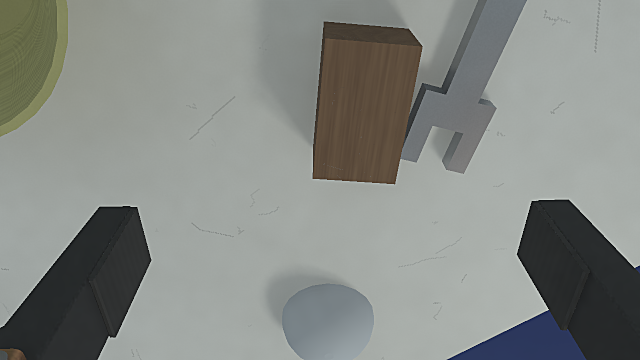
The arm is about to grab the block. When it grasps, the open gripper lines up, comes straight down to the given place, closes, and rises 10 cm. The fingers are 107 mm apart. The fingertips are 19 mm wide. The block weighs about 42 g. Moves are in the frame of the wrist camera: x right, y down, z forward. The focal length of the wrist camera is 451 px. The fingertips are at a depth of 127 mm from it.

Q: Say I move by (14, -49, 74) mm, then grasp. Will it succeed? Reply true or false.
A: true

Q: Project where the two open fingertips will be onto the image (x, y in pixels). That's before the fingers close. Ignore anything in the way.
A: (239, 105) and (479, 101)

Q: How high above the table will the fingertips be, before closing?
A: 14 mm
